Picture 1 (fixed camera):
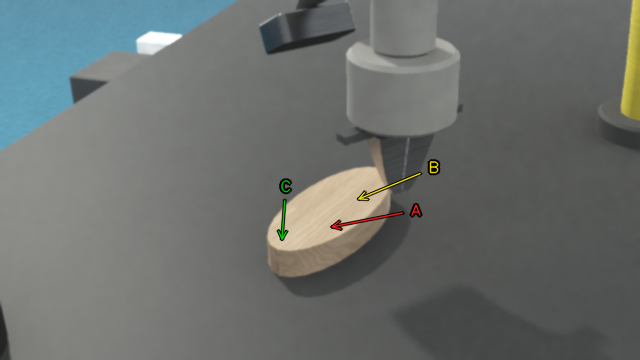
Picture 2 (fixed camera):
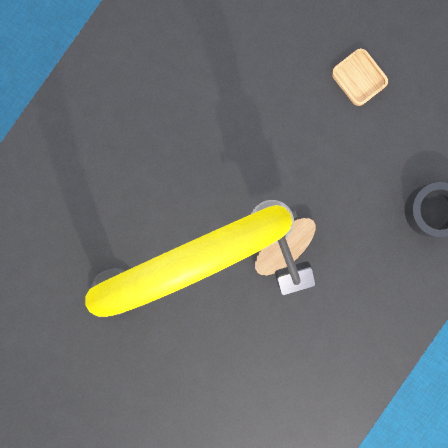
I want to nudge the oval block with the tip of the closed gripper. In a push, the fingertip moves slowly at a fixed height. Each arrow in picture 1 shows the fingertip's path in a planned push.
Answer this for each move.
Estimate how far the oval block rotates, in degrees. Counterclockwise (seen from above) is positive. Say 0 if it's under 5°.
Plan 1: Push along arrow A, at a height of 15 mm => -22
